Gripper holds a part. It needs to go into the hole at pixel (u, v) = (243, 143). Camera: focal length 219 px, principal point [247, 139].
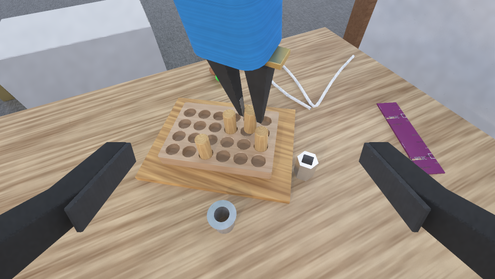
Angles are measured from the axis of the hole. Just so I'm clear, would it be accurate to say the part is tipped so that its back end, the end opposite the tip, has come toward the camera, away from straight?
Yes
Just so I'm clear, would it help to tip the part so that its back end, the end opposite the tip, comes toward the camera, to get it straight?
No
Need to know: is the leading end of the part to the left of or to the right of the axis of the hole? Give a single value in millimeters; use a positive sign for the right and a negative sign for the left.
+9.2
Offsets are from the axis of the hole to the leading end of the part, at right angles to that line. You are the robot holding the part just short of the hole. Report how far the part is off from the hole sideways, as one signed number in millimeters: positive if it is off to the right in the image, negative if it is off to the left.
+9.2 mm
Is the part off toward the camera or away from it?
away
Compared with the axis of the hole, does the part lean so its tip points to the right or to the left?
Left
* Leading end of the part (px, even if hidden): [249, 129]
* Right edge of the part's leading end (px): [255, 128]
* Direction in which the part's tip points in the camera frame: [-0.03, 0.51, 0.86]
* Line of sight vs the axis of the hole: 37 degrees
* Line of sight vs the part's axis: 33 degrees
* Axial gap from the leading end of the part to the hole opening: 8.8 mm
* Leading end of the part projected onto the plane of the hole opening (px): [250, 133]
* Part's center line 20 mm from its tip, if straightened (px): [249, 119]
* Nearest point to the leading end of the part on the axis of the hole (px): [243, 139]
